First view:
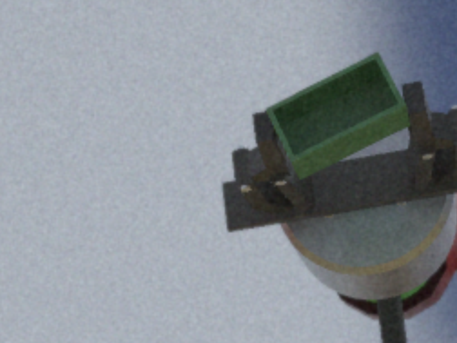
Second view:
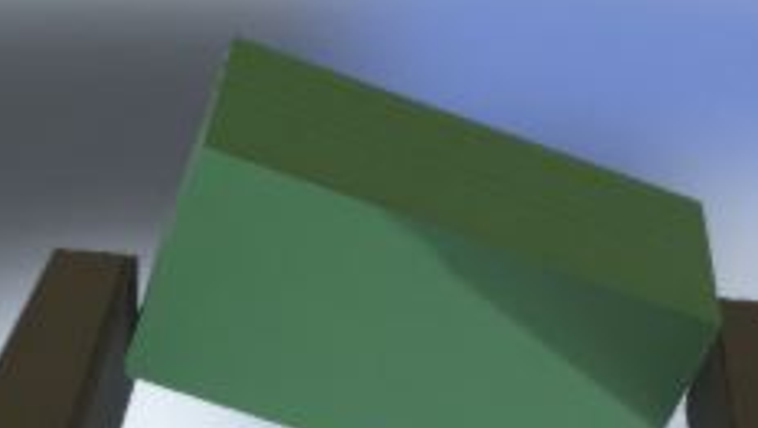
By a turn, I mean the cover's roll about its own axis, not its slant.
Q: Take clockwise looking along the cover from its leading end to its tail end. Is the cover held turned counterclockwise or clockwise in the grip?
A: Counterclockwise

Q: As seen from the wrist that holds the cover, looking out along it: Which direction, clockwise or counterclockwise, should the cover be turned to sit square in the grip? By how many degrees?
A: 17.0° counterclockwise

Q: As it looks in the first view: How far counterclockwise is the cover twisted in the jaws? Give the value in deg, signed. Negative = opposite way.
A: 17.0

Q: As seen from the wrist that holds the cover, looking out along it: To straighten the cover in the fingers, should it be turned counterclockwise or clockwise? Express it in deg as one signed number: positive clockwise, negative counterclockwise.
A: -17.0
